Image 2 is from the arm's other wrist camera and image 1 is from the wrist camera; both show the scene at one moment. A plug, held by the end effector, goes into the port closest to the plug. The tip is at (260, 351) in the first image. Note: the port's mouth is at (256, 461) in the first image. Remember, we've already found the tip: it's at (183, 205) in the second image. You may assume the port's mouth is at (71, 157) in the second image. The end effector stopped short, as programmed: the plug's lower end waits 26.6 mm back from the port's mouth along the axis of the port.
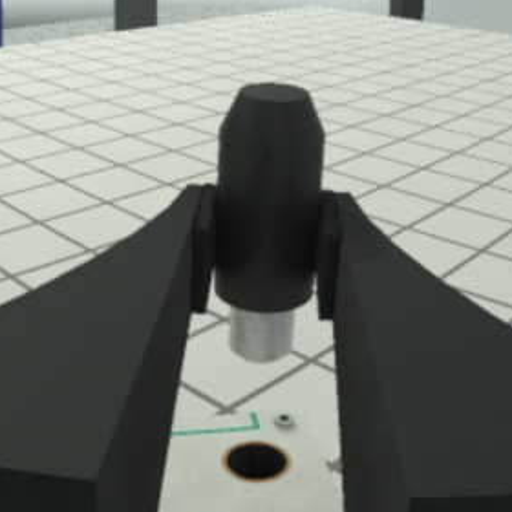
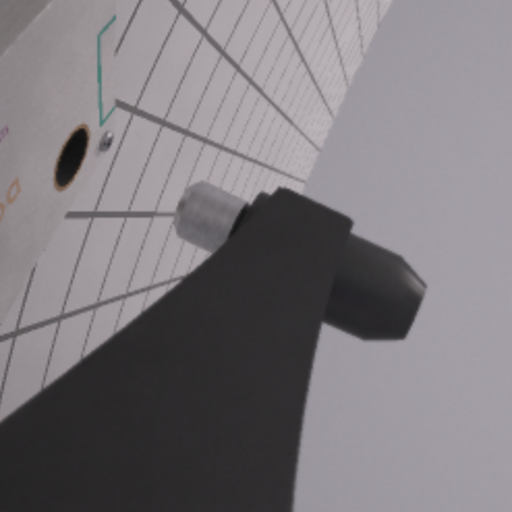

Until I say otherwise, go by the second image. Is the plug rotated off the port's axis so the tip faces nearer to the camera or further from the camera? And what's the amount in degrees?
0 degrees

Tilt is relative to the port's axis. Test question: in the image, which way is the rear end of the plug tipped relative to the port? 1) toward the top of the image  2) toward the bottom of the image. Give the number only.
2

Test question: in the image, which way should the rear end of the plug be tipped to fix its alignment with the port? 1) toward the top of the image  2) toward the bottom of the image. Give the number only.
1

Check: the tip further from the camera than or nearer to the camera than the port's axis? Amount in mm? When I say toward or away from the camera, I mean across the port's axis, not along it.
Further, 0.7 mm

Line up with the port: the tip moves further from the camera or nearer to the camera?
Nearer
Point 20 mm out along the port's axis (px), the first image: (258, 382)
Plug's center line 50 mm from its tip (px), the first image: (273, 100)
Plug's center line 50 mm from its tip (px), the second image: (407, 309)
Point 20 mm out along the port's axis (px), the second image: (153, 195)
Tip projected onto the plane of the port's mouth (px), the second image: (74, 155)
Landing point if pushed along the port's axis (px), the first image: (256, 458)
